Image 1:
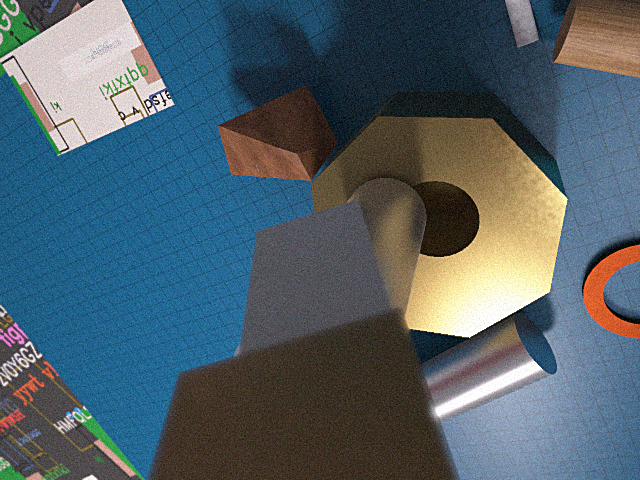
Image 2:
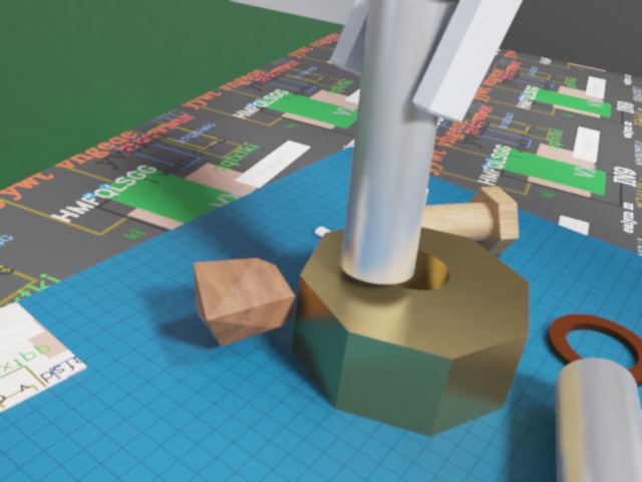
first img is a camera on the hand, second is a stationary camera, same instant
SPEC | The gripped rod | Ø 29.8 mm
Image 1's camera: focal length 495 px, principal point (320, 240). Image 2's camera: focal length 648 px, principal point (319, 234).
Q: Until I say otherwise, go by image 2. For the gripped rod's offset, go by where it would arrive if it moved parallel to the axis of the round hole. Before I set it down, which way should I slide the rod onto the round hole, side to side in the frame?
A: Right
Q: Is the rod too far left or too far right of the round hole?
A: left
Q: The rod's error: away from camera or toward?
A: Toward the camera.
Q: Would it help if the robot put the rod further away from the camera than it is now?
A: Yes
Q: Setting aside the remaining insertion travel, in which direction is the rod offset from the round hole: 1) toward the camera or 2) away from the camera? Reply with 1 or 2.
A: 1
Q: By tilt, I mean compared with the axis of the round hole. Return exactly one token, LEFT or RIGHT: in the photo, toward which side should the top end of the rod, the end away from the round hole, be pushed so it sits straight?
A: RIGHT
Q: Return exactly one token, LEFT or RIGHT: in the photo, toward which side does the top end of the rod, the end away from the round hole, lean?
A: LEFT
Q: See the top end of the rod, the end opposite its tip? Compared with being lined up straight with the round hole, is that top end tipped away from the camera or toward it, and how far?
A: Away from the camera, 7 degrees.
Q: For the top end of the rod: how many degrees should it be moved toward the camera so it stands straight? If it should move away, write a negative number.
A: +7°
